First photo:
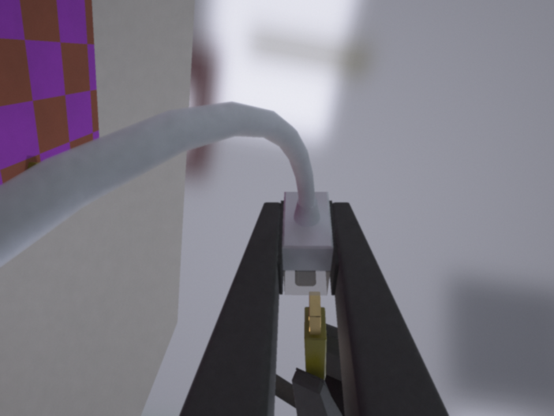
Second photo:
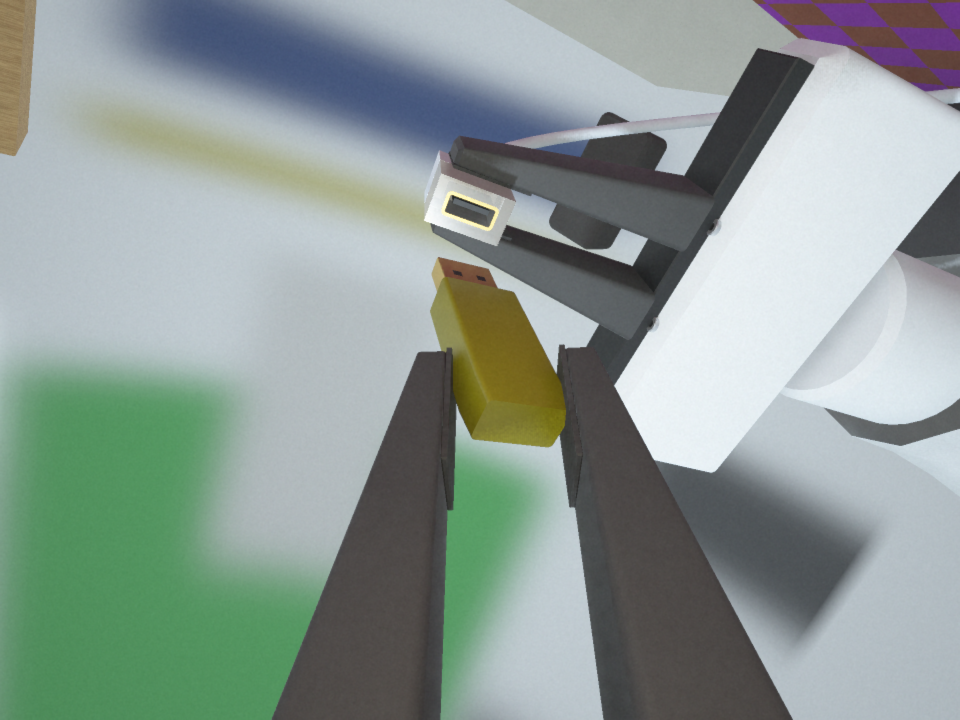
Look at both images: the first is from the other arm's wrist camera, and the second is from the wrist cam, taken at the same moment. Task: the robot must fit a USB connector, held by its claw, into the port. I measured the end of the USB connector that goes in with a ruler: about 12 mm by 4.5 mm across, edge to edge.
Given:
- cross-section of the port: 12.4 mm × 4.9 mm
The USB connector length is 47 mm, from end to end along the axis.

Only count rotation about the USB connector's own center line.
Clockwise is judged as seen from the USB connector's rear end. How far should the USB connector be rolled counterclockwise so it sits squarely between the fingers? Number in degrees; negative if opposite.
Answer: 23.4
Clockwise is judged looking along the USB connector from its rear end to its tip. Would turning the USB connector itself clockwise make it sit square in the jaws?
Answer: No
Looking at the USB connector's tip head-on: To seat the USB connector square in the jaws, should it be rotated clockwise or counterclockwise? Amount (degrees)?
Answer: 23.4° clockwise
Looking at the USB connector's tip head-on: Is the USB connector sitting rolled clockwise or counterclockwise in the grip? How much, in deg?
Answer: 23.4° counterclockwise
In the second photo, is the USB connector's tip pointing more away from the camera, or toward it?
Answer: Away
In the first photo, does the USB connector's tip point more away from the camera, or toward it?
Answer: Toward
